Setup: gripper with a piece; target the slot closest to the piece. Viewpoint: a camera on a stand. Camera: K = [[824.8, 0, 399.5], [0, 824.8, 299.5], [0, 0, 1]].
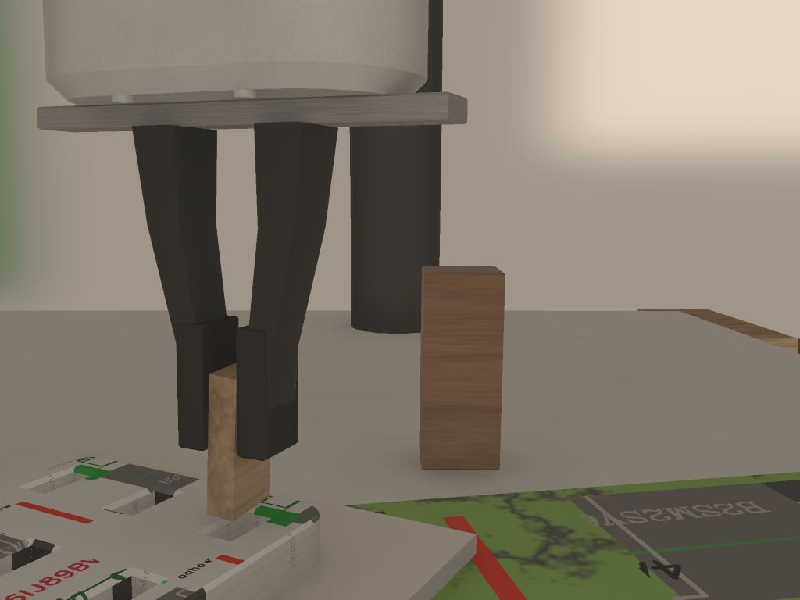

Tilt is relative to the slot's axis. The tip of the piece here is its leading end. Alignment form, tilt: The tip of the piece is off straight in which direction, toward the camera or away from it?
The tip is off straight by 5° away from the camera.
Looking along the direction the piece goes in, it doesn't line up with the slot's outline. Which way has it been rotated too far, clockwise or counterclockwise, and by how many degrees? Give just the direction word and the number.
counterclockwise 4
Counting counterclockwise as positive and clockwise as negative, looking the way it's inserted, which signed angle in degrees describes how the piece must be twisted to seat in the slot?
-4°
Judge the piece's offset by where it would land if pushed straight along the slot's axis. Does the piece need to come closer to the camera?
Yes.
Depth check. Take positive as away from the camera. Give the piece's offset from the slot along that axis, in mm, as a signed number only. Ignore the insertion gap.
+5.0
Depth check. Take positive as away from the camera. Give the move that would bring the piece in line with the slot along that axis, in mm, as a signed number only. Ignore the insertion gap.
-5.0
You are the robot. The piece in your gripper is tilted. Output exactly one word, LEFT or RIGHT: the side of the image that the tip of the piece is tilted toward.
LEFT
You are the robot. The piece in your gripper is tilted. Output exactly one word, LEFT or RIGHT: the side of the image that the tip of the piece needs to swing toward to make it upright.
RIGHT
